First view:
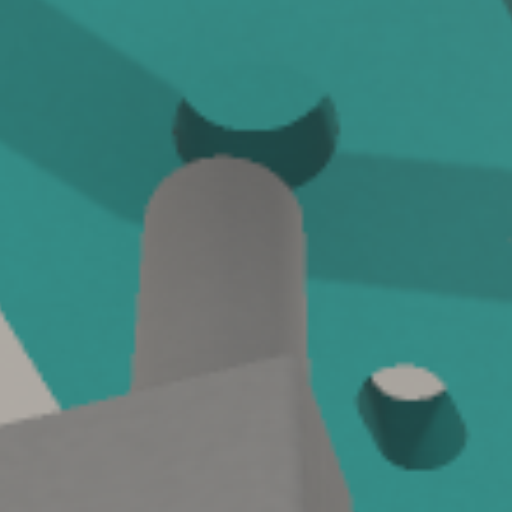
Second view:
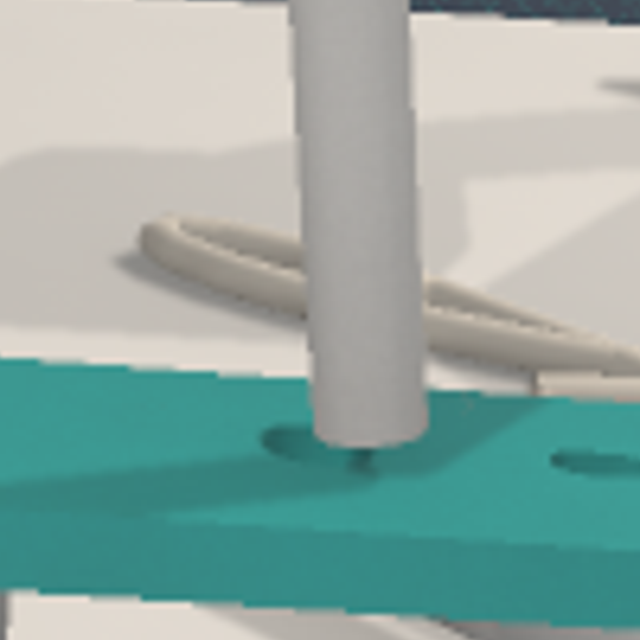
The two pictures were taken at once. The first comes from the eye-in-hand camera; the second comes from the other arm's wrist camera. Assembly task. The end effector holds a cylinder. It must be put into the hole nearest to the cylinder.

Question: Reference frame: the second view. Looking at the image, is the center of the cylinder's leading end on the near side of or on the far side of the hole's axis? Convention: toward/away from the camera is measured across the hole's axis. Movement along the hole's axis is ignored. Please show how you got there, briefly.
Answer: The second view: leading end at (370, 429), hole at (316, 444)
The first view: leading end at (223, 228), hole at (256, 130)
Let g be the gap along the axis, d the offset away from the second view's camera, and s the offset to the right in the second view
s ≈ 4.1 mm
In the second view it looks 1.7 mm out along the axis: 0.95 g + 0.32 d = 1.7
In the first view it looks -2.1 mm across the axis (right is positive): 0.98 d + 0.22 s = -2.1
Solving: g = 2.8 mm, d = -3.1 mm
Answer: Near side
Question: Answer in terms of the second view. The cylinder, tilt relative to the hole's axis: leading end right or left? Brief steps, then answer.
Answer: Leading end at (370, 429)
30 mm back along its center line: (350, 30)
If it were straight, that would be at (416, 35)
The difference has a component of 66.0 px left
At about 13.44 px/mm, that's 66.0 / 13.44 = 4.9 mm
Its back end leans asin(4.9 / 30) = 9° that way, so its leading end points right
Answer: Right
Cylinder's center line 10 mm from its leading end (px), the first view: (221, 319)
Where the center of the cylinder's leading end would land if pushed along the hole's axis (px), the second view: (366, 464)
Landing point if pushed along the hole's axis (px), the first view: (222, 198)
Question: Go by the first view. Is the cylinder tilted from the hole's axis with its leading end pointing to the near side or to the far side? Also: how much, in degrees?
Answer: Far side, 9°
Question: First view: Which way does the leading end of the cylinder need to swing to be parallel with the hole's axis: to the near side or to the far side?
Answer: Near side
